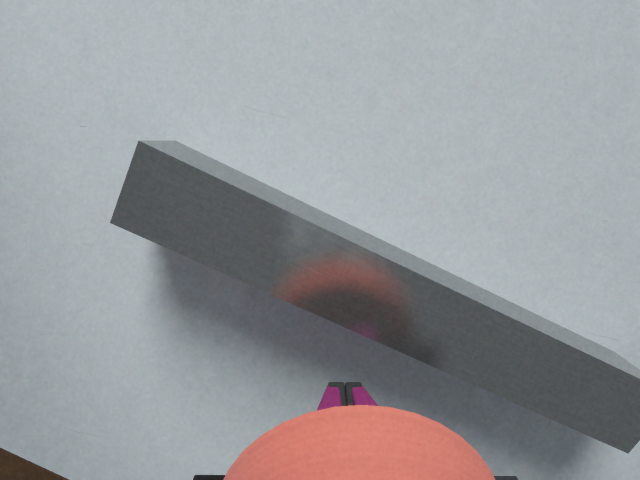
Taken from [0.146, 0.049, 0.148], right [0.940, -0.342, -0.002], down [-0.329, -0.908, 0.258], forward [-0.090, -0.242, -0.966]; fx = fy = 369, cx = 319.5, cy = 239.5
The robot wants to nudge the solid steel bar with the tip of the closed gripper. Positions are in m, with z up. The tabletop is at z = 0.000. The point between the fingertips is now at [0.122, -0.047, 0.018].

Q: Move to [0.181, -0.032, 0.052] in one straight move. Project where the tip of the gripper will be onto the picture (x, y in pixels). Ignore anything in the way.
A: [526, 369]

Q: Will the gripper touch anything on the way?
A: No
